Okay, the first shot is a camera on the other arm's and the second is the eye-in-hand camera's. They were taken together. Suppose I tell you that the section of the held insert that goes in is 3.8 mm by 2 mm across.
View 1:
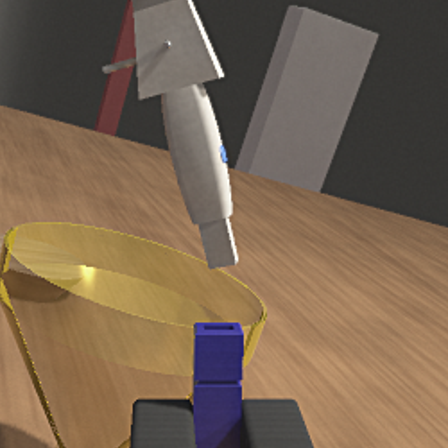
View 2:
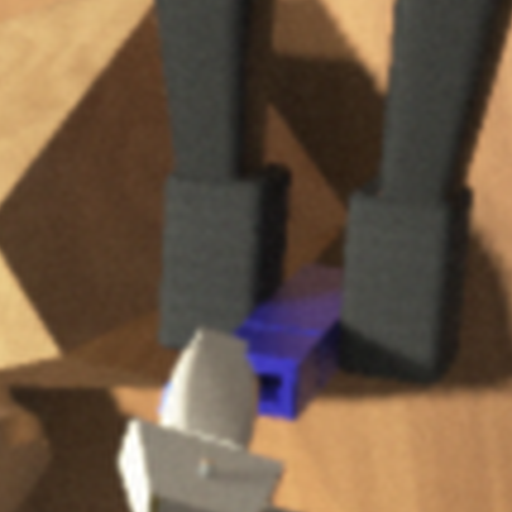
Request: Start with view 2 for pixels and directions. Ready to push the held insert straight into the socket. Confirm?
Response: Not yet. Swing the held insert's tail end 15 degrees to the left, pivoting on its leading end. Turn it 15 degrees anticlockwise, as seen from its tail end. Move the held insert 7.2 mm toward the bottom of the picture. Then push it straight in.

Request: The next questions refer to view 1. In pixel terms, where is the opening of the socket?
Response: [218, 327]

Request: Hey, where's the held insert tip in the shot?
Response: [223, 265]

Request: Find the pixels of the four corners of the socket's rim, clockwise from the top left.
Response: [203, 324], [232, 324], [233, 329], [204, 329]

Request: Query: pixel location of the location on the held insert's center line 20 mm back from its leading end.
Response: [188, 116]

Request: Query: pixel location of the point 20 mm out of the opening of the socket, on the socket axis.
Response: [221, 191]

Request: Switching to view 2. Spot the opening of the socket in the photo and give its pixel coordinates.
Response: [255, 387]

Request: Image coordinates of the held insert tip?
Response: [219, 344]

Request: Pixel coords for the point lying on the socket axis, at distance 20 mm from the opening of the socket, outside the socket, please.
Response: [180, 469]

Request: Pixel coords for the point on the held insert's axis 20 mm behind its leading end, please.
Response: [206, 441]

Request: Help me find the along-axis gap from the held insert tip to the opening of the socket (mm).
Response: 11.1

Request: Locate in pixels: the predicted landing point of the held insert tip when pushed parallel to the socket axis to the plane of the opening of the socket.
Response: [259, 304]

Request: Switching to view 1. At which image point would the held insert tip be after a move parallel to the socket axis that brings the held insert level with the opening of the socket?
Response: [221, 342]

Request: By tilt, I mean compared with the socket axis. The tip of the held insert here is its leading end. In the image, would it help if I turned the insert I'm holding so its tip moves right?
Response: No

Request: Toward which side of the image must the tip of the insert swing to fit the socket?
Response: Left
